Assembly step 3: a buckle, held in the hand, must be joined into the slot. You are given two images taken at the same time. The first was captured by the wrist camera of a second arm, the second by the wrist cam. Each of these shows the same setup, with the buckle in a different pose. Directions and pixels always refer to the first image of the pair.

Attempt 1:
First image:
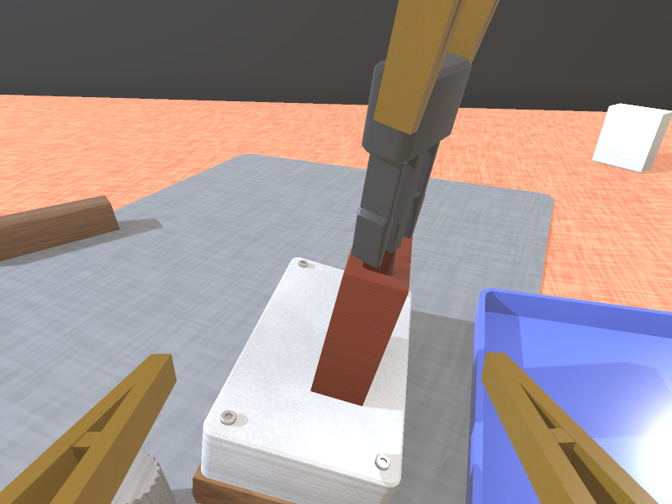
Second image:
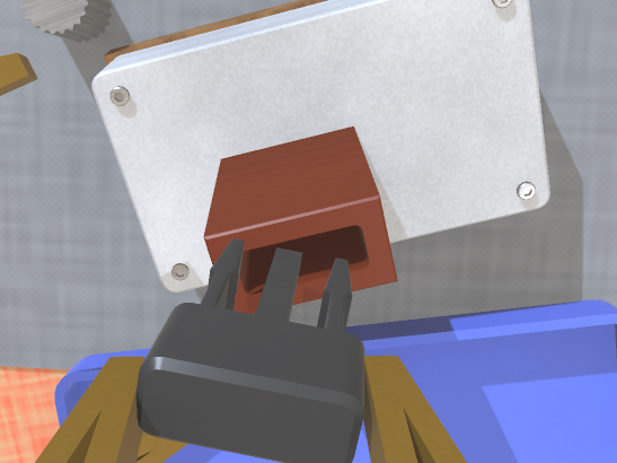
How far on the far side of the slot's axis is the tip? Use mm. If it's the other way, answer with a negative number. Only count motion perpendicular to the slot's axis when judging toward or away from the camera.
-3
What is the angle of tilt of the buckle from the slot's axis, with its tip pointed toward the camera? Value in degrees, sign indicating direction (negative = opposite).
-6
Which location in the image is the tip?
x=383, y=244

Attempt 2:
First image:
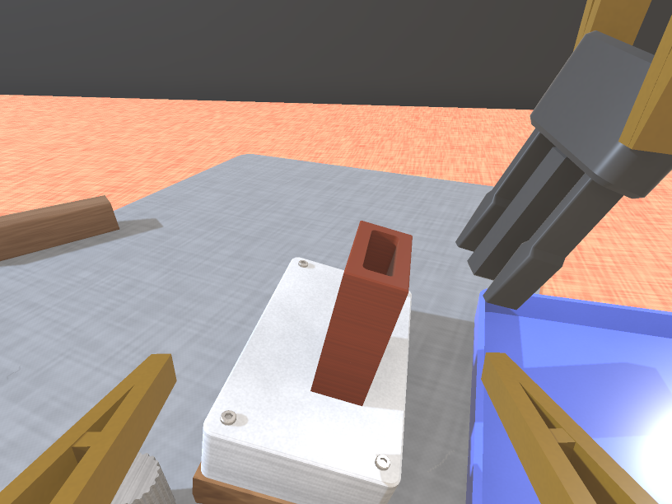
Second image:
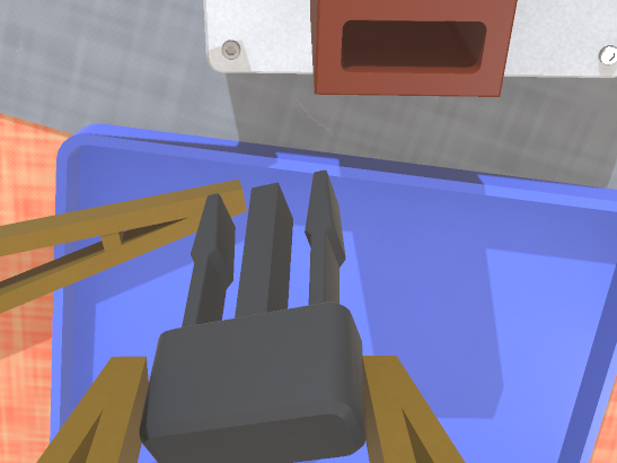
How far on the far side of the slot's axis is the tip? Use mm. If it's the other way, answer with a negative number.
-17
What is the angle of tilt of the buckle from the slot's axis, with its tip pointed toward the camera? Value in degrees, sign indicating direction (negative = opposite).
0
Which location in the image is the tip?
x=484, y=273

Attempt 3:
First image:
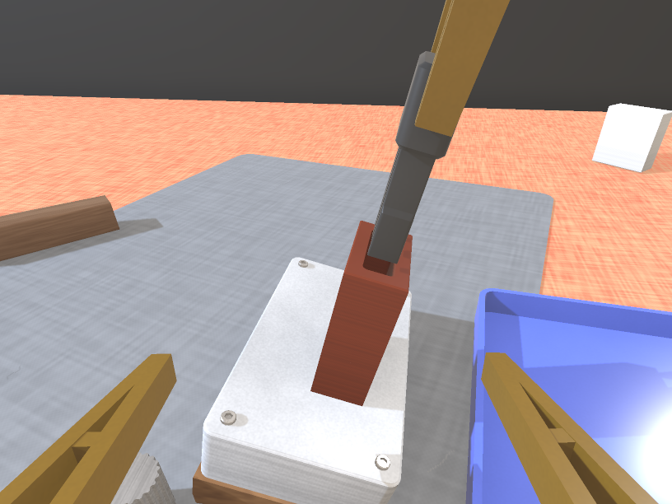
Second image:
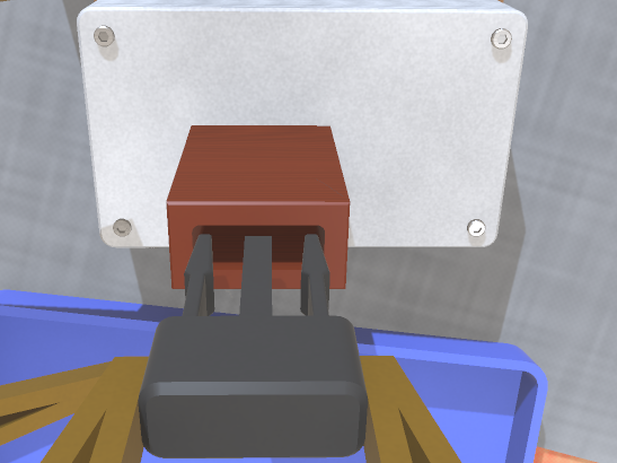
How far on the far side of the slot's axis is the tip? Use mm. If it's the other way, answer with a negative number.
0
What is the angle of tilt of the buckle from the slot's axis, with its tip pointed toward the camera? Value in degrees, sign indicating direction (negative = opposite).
0
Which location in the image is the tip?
x=385, y=241
